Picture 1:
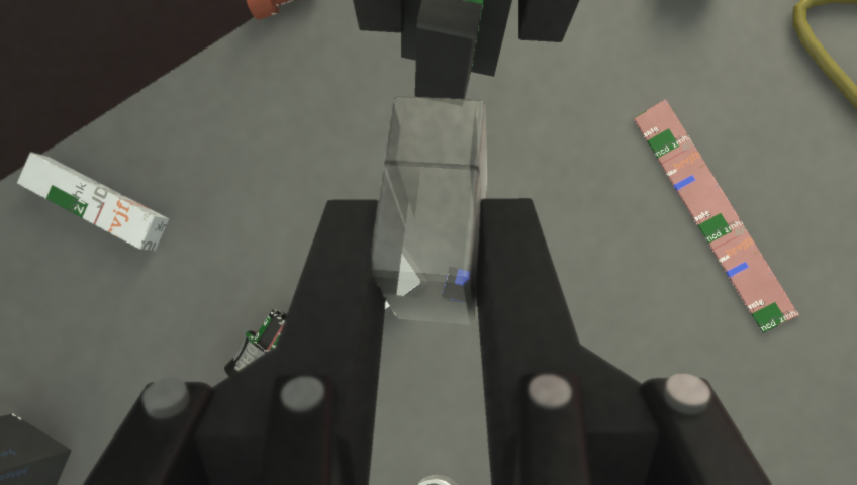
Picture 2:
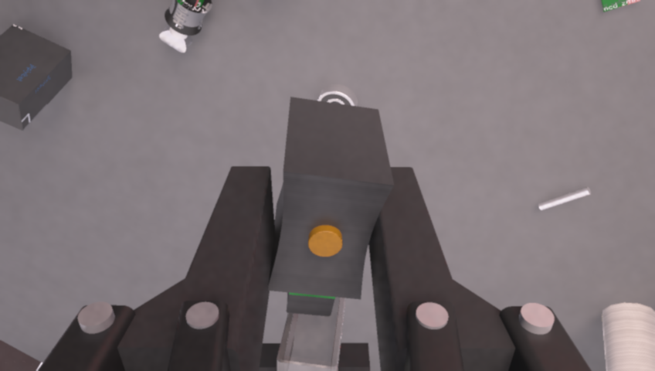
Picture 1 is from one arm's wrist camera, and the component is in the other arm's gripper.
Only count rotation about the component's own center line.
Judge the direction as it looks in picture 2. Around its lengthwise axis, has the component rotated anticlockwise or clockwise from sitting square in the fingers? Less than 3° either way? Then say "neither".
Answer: neither
